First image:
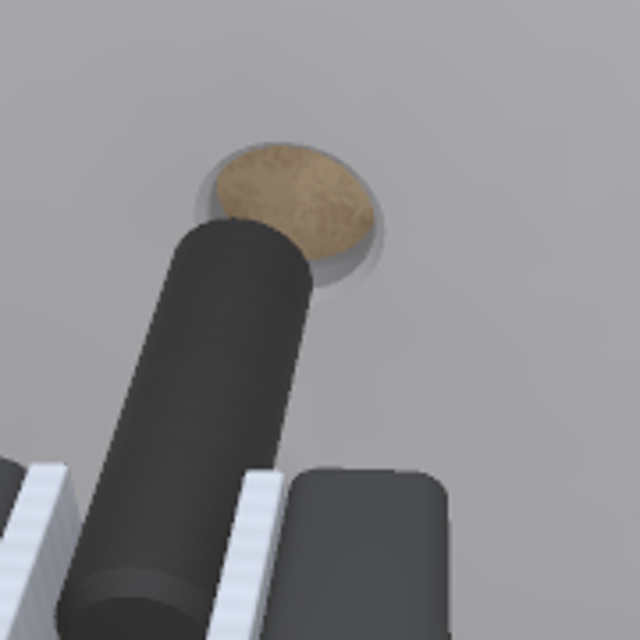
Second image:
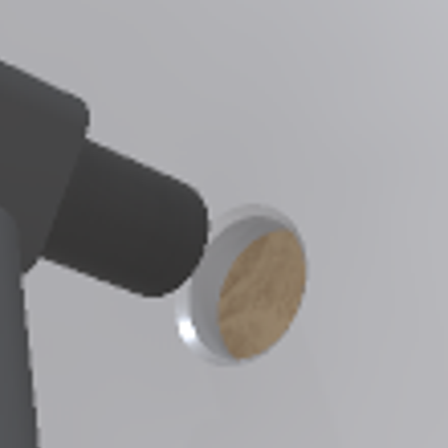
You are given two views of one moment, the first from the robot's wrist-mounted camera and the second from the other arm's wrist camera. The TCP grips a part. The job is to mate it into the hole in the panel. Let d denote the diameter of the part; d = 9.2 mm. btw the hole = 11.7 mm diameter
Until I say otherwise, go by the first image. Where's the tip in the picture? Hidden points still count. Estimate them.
(244, 269)
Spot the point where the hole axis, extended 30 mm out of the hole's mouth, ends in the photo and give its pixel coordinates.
(217, 522)
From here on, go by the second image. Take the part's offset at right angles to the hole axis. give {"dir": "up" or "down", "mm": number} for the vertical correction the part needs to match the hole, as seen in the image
{"dir": "down", "mm": 1}
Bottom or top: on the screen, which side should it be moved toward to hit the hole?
bottom
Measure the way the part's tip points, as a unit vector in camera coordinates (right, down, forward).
[0.73, 0.27, 0.63]
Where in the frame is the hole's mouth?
(239, 285)
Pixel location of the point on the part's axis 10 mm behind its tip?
(81, 205)
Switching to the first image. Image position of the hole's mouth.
(289, 226)
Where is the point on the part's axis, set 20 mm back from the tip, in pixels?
(189, 470)
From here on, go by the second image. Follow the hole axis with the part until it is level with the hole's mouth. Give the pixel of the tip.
(226, 265)
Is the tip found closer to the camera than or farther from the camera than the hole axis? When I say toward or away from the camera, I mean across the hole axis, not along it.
farther
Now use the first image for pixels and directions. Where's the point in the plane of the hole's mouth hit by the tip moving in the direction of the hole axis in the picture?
(260, 211)
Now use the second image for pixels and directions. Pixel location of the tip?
(170, 242)
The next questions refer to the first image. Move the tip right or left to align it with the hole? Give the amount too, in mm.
2 mm right
